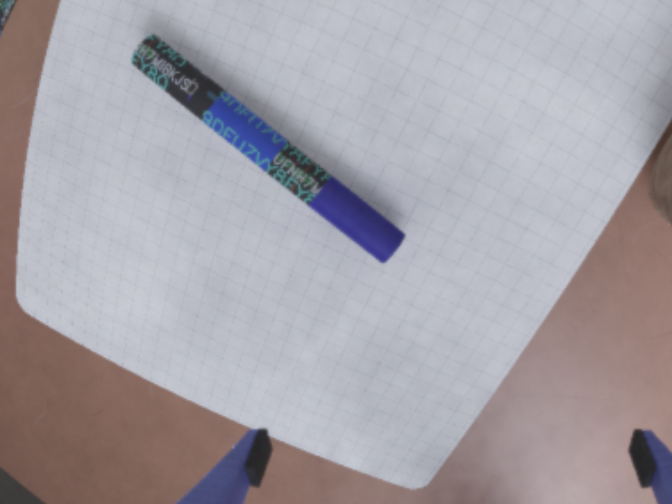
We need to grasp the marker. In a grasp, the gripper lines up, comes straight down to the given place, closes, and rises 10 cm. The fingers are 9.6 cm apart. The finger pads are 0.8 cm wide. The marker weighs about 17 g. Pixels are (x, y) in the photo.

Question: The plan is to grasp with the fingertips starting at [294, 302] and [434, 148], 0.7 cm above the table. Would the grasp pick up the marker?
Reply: Yes
